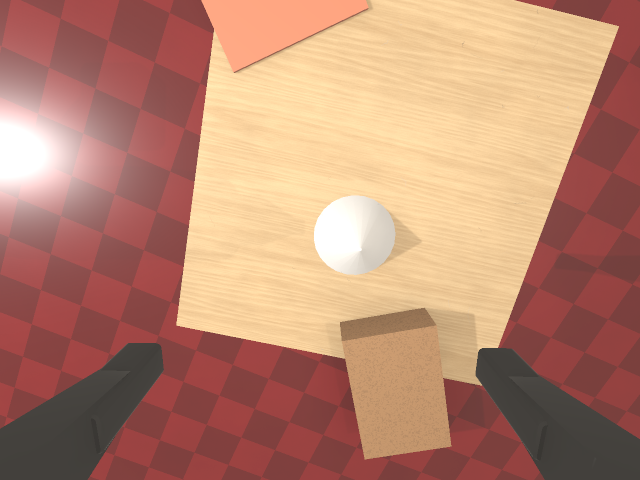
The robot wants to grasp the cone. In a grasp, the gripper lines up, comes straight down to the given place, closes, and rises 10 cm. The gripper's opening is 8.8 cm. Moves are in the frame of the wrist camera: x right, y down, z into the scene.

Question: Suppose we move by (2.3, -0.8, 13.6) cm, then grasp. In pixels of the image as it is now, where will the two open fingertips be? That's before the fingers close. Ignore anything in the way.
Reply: (288, 277) and (418, 278)

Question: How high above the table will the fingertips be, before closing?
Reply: 2.5 cm

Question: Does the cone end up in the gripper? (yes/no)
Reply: no

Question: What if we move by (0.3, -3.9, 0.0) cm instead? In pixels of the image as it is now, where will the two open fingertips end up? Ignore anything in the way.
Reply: (173, 218) and (486, 223)

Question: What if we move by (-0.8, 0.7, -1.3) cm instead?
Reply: (104, 403) and (465, 409)
